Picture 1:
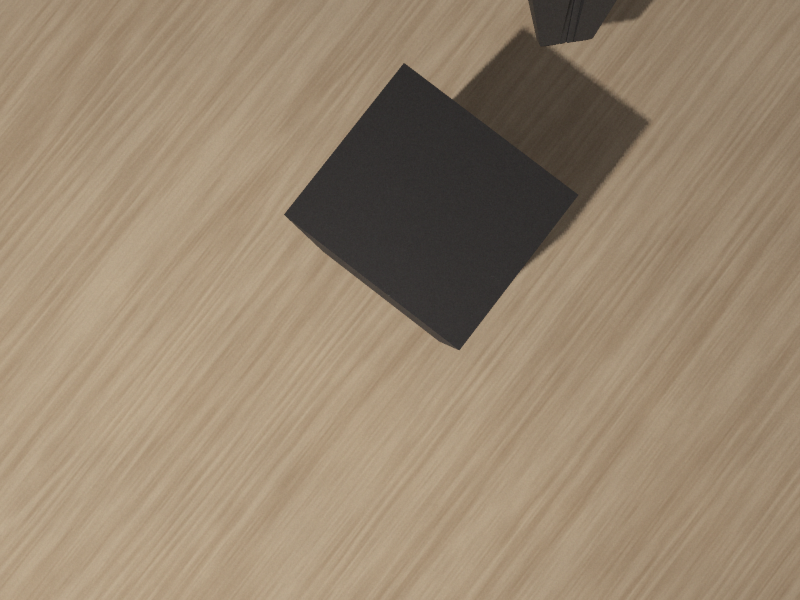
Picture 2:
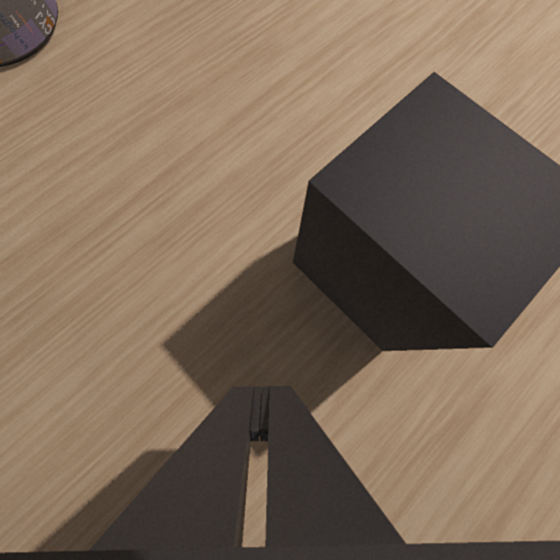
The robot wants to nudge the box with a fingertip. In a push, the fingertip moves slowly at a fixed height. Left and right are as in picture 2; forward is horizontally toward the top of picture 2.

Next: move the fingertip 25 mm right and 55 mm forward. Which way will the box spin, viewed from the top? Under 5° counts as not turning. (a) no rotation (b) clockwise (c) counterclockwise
b

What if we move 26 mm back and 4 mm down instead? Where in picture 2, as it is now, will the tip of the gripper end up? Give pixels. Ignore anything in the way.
(261, 481)

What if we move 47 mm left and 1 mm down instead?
(107, 391)
